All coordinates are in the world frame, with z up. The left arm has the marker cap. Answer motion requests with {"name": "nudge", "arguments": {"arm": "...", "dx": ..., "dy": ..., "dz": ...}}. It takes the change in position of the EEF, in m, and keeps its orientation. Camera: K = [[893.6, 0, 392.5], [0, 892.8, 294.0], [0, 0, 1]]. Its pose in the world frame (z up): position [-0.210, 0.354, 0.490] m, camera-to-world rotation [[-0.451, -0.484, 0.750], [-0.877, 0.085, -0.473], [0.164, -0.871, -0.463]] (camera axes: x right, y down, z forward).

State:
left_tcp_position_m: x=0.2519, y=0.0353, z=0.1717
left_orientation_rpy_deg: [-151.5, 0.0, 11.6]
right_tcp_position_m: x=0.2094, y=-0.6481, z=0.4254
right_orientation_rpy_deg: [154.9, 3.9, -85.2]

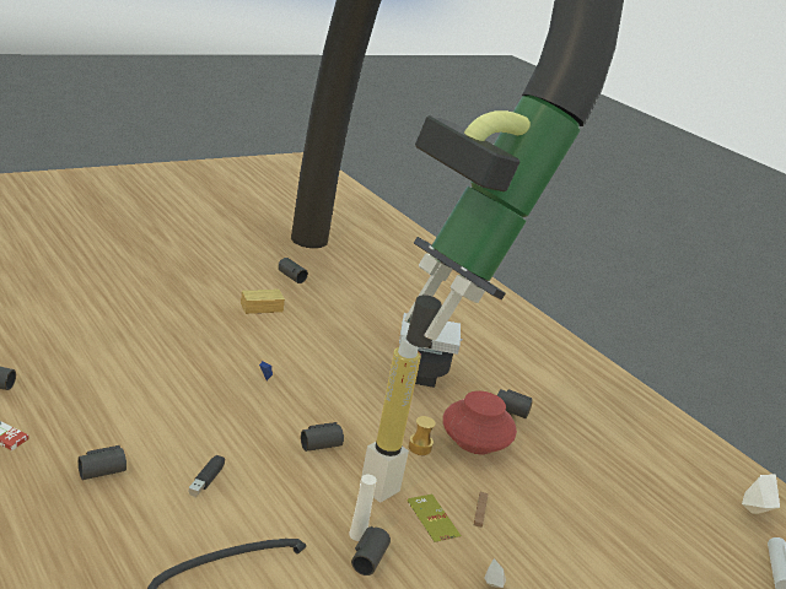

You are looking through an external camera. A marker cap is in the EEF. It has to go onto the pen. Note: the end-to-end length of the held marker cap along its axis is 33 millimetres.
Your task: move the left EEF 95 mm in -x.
{"name": "nudge", "arguments": {"arm": "left", "dx": -0.0950, "dy": 0.0000, "dz": 0.0000}}
